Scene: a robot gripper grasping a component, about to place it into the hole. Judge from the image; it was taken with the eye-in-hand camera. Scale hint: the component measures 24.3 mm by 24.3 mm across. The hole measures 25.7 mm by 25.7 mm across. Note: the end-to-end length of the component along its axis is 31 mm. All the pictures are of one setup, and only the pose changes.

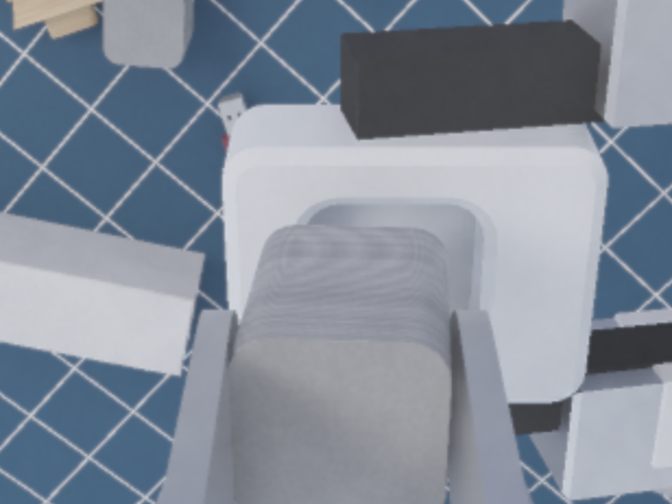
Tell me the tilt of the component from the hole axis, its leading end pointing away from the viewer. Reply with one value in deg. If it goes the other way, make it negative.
3
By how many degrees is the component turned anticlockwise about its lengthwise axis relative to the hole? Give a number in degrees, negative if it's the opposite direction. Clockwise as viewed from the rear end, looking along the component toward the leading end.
0
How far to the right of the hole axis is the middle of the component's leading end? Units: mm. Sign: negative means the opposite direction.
-5.4
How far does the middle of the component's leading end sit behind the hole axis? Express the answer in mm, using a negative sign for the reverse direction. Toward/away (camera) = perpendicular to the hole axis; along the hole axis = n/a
-5.0
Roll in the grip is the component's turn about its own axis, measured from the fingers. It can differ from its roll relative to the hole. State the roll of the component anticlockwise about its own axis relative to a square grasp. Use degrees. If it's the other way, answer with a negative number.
0
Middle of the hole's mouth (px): (393, 290)
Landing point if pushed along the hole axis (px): (353, 261)

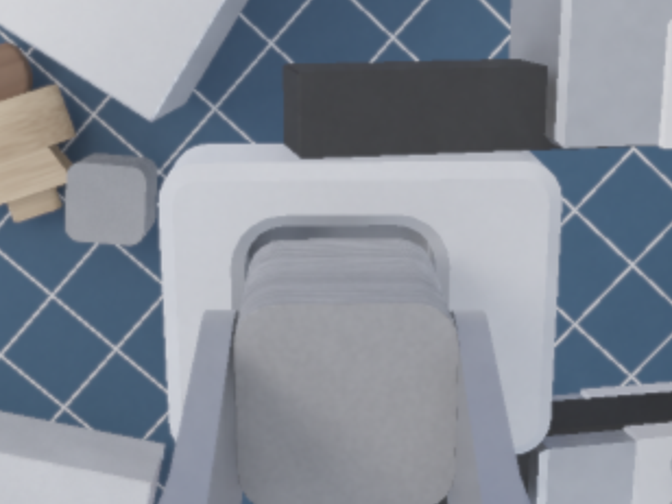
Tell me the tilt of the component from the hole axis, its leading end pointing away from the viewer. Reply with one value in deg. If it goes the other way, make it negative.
0
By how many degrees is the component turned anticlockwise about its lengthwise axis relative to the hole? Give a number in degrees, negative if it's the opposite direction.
0
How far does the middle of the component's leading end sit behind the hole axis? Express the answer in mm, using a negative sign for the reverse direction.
0.1
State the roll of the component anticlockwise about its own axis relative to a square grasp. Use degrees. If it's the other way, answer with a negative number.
0
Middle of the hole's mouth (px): (340, 321)
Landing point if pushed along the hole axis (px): (340, 322)

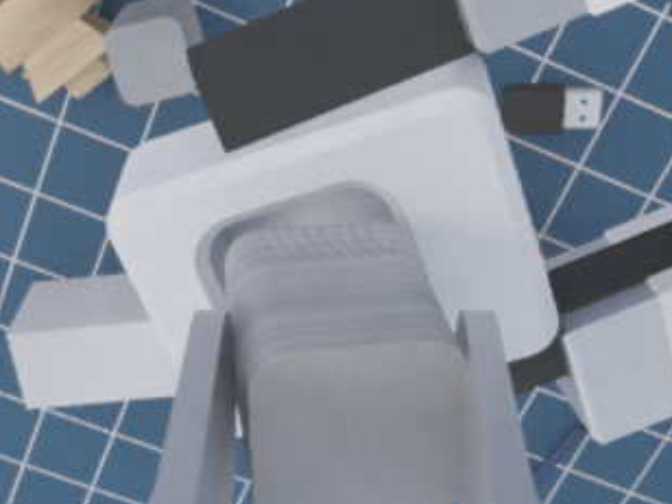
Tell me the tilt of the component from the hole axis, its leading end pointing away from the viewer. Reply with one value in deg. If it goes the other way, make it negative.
3
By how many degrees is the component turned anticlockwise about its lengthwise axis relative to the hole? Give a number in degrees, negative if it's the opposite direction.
-19
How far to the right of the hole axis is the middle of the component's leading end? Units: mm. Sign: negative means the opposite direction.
0.1
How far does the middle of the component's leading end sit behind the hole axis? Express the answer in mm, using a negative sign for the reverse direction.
-0.3
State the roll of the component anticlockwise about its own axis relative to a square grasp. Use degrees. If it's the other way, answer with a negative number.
0
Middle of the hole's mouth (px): (319, 292)
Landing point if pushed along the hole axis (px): (320, 291)

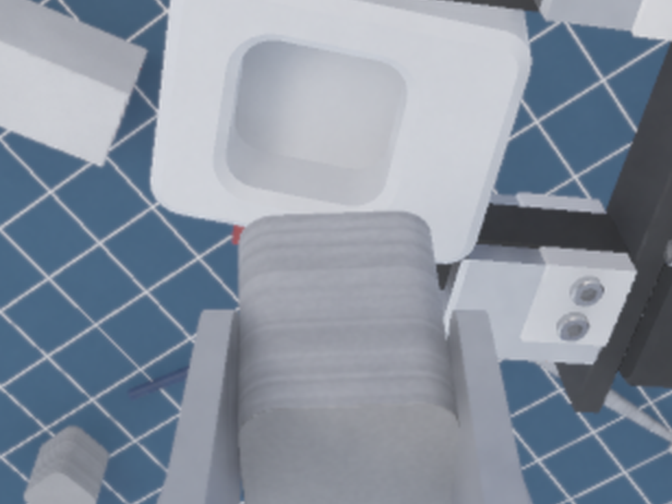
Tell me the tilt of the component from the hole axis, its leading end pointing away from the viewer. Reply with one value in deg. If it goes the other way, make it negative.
-8
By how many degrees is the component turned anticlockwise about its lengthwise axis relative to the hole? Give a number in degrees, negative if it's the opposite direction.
11
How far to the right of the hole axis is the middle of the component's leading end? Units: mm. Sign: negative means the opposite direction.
5.6
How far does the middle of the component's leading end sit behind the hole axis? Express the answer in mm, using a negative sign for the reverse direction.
0.7
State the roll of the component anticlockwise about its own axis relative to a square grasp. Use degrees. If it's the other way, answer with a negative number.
0
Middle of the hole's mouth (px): (313, 132)
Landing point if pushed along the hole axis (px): (349, 141)

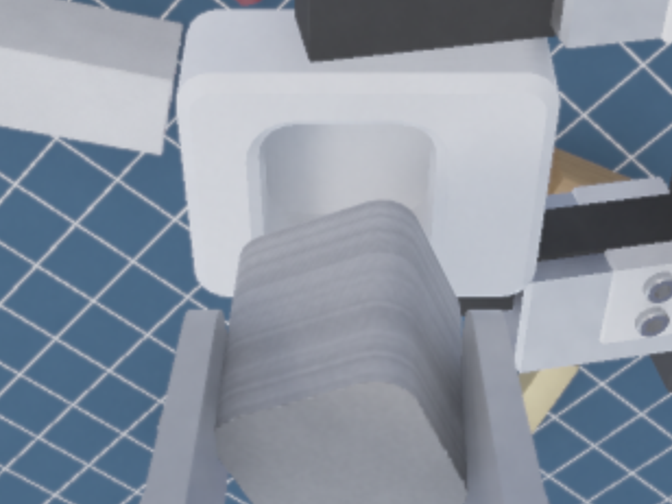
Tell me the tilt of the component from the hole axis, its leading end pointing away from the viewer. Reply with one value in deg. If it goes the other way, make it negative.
1
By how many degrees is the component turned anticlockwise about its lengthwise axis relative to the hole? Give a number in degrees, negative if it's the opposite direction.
24
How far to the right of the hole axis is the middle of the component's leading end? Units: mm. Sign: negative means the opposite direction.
0.4
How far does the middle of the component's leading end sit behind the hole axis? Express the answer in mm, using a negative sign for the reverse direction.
-6.0
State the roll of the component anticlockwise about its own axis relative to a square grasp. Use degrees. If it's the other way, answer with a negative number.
24
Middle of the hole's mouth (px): (347, 203)
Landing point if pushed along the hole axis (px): (350, 171)

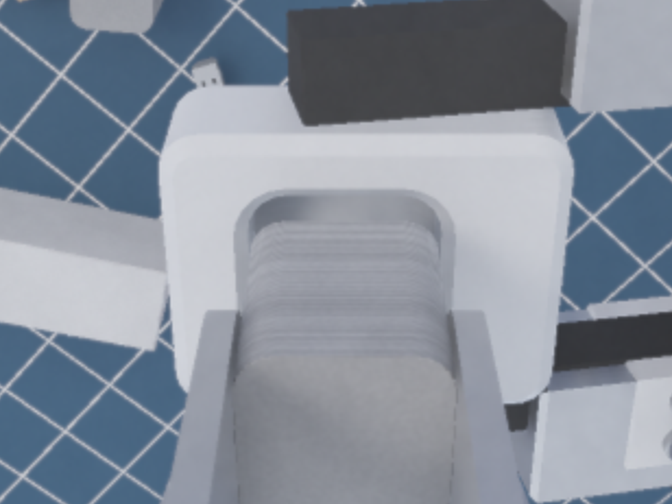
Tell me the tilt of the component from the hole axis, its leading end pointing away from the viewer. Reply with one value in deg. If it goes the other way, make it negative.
0
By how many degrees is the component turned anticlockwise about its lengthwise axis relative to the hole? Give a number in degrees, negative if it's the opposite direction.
0
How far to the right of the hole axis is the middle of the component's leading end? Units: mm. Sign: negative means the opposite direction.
0.0
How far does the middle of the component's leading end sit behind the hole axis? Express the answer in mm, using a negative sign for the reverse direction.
0.0
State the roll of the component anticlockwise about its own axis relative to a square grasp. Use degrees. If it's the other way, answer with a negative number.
0
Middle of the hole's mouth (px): (344, 287)
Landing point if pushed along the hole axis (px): (344, 287)

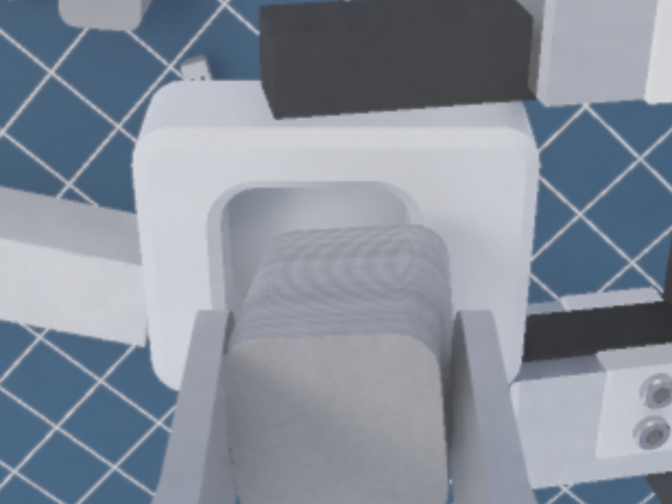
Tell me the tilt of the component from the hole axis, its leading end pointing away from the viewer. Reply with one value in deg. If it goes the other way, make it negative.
5
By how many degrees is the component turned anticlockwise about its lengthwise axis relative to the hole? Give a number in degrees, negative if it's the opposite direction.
6
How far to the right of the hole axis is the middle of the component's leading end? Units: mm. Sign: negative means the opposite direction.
6.0
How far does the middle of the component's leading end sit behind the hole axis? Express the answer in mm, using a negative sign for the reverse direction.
0.8
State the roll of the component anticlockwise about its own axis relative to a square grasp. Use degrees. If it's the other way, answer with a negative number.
6
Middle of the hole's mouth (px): (316, 278)
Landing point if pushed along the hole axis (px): (360, 283)

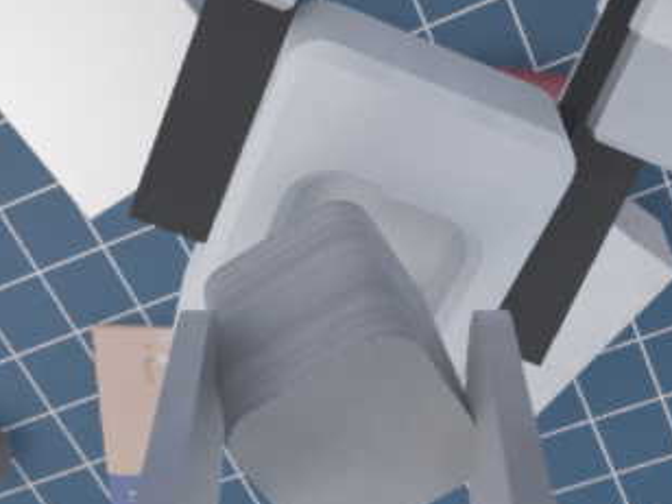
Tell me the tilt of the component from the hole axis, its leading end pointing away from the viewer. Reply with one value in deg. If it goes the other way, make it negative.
-1
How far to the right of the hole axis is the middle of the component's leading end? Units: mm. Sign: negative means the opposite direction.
-5.7
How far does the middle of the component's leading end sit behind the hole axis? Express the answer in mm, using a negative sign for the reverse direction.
-2.7
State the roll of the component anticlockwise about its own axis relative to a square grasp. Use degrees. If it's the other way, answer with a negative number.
30
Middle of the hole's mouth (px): (359, 281)
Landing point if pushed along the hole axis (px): (318, 264)
